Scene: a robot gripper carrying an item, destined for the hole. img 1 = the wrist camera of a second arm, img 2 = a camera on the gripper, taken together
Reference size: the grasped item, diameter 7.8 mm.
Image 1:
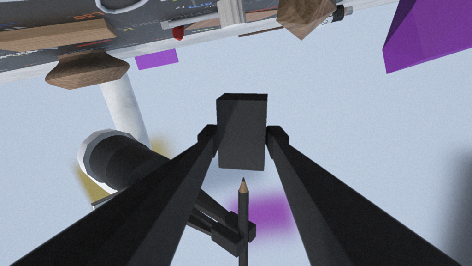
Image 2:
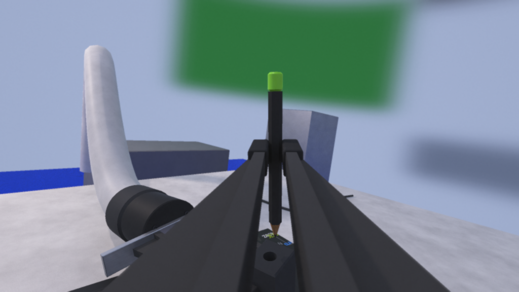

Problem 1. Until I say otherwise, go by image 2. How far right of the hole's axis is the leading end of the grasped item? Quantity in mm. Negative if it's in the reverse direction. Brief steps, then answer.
Leading end at [275, 237], hole at [269, 256]
Gap along the axis ≈ 14.4 mm
Pushed straight in, it lands at [275, 257]
Its miss has a component of 5.3 px right
Scale that way ≈ 1.58 px/mm
Offset = 5.3 / 1.58 = 3.4 mm
=> 3.4
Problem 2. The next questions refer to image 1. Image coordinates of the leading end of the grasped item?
[243, 177]
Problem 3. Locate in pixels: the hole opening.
[241, 161]
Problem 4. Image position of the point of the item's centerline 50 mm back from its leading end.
[243, 233]
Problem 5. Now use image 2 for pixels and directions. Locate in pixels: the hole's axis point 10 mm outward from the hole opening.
[269, 242]
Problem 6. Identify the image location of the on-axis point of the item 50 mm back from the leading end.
[275, 159]
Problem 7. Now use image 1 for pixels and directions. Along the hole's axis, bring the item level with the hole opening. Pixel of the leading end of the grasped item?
[243, 158]
